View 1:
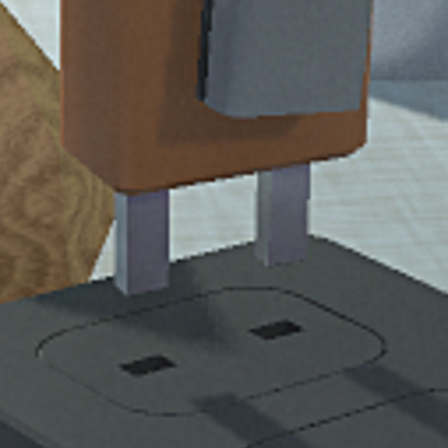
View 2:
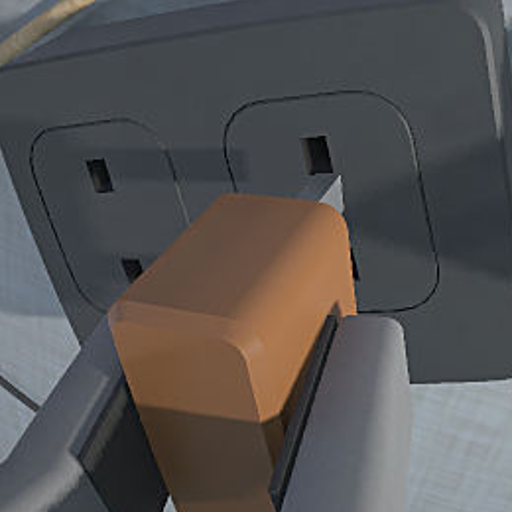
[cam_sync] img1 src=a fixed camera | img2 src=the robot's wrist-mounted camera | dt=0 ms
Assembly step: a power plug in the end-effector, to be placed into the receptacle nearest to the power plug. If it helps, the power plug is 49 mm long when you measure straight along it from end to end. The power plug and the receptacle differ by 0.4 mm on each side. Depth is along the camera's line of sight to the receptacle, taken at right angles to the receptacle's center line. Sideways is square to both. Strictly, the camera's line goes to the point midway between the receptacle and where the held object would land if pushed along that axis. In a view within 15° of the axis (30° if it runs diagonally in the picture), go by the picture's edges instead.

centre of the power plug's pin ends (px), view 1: (211,274)
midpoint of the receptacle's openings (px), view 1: (213,347)
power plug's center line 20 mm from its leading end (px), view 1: (215,143)
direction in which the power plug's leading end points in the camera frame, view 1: [-0.07, 0.90, 0.43]
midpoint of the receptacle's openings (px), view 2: (330,212)
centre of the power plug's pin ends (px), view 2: (337,249)
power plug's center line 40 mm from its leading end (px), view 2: (237,405)
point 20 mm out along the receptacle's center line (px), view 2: (297,273)
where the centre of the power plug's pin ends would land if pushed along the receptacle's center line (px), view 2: (351,222)
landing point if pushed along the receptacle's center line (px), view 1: (212,336)
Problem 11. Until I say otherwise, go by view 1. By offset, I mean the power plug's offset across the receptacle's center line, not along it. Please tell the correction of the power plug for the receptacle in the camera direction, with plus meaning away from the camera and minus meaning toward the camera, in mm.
-4.1 mm
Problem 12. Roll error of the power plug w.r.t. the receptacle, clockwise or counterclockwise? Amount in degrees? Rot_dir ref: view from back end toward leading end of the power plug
clockwise, 8 degrees
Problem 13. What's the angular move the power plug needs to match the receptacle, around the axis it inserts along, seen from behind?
8 degrees counterclockwise
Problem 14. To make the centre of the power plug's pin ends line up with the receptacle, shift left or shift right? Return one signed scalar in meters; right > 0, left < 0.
+0.0002
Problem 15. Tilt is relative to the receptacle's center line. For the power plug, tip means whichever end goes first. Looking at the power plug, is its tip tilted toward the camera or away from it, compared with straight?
away
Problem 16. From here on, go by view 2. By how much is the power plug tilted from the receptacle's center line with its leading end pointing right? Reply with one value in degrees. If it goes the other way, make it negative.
+4
